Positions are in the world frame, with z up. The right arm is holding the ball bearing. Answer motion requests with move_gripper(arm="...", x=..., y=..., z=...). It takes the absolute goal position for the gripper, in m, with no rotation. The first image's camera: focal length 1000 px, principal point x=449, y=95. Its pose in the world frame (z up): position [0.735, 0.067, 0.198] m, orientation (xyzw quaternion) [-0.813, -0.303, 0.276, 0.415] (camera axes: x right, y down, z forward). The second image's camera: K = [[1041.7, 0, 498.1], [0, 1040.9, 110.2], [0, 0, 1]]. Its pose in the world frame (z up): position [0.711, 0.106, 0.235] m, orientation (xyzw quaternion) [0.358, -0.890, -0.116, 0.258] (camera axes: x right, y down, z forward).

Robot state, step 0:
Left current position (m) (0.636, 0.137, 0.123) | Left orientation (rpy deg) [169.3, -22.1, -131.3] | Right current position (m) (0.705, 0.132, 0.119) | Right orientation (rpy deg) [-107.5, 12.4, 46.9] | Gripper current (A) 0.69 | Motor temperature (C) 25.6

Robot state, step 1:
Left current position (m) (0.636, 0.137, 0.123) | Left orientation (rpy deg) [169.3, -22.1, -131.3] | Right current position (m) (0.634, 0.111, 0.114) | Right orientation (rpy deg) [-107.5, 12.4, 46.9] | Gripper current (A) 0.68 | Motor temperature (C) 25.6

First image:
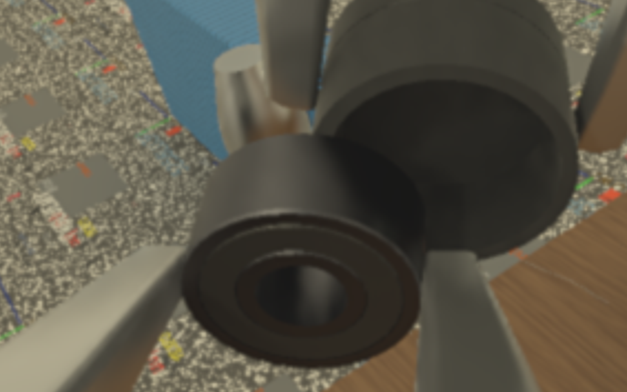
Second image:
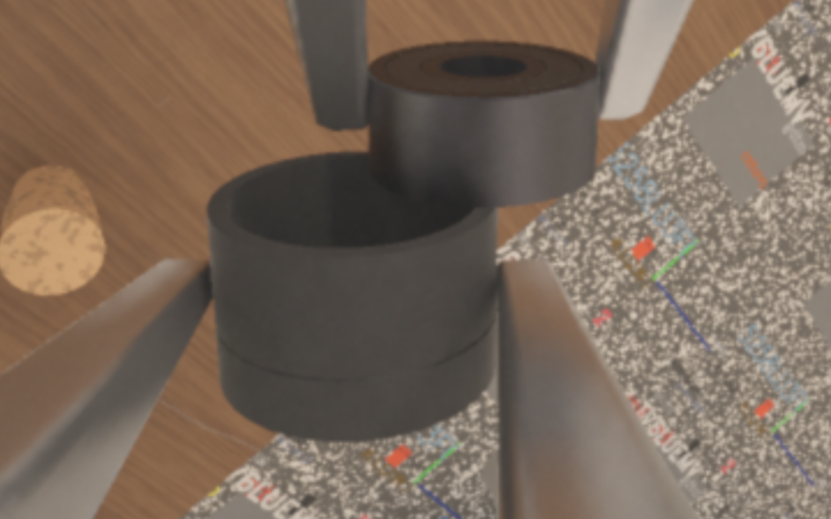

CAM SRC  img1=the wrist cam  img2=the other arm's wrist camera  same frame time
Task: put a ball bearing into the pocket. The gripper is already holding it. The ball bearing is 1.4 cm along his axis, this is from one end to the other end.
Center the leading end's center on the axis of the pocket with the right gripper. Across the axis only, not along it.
move_gripper(arm="right", x=0.648, y=0.124, z=0.119)
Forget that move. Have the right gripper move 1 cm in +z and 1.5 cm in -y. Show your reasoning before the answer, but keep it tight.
Now at (0.634, 0.111, 0.114)
Move by (0.000, -0.015, 0.010)
x: 0.634 + 0.000 = 0.634
y: 0.111 - 0.015 = 0.096
z: 0.114 + 0.010 = 0.124
Answer: move_gripper(arm="right", x=0.634, y=0.096, z=0.124)
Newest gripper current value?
0.68 A
